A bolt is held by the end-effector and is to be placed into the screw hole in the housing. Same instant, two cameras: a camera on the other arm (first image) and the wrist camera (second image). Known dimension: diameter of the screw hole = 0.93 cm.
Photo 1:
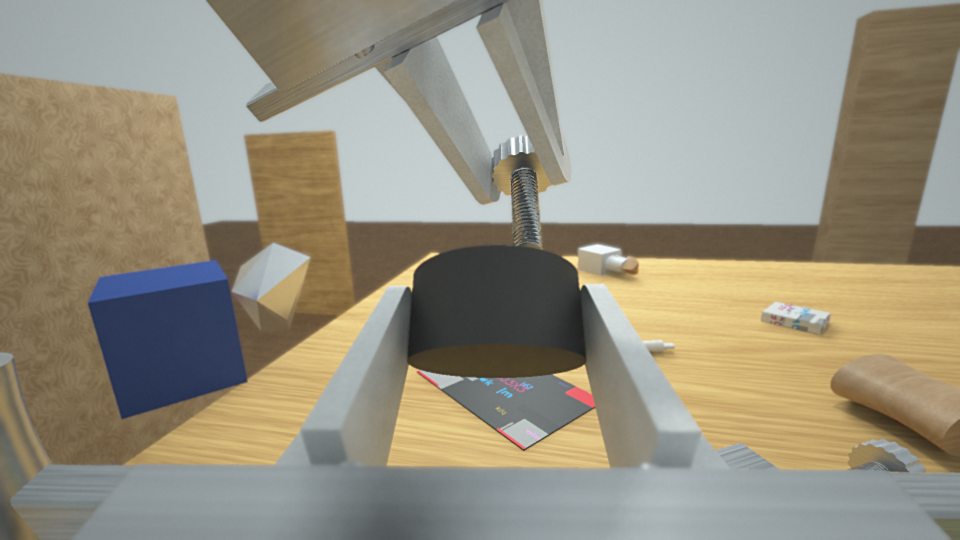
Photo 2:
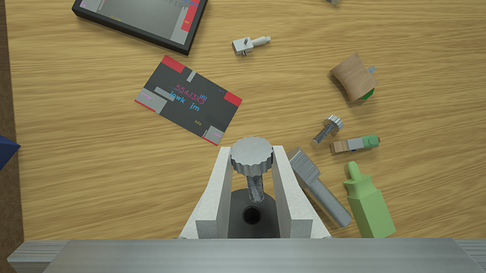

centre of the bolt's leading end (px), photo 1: (527, 251)
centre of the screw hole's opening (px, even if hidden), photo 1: (509, 282)
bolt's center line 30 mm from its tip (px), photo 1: (523, 169)
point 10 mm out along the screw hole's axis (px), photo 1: (508, 246)
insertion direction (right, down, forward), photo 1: [-0.01, 0.92, -0.39]
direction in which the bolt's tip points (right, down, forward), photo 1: [-0.02, 0.85, -0.53]
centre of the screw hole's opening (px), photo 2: (251, 215)
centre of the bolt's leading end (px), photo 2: (256, 196)
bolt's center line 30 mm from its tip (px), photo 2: (251, 156)
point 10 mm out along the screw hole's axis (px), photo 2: (251, 206)
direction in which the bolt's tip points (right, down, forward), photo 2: [0.12, 0.78, 0.61]
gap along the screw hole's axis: 10.2 mm
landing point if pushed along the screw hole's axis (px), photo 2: (257, 205)
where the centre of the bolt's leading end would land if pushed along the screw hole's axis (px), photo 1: (529, 287)
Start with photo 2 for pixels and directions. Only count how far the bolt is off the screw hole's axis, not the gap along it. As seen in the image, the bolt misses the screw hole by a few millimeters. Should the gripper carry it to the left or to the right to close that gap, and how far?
To the left, 3.0 mm
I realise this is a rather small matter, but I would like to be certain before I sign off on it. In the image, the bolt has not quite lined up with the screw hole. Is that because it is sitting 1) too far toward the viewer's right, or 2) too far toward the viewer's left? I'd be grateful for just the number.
1
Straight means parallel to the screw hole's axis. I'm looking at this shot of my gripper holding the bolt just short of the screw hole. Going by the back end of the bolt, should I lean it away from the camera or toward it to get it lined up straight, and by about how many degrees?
Toward the camera, 8°
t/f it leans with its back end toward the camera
false
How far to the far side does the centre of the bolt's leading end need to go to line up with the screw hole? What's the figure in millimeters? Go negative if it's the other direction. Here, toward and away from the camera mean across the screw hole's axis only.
-5.5
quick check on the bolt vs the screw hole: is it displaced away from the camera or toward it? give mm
away from the camera, 5.5 mm
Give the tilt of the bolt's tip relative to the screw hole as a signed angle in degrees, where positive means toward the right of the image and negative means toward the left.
+4°
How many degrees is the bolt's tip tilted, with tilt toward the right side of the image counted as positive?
4°
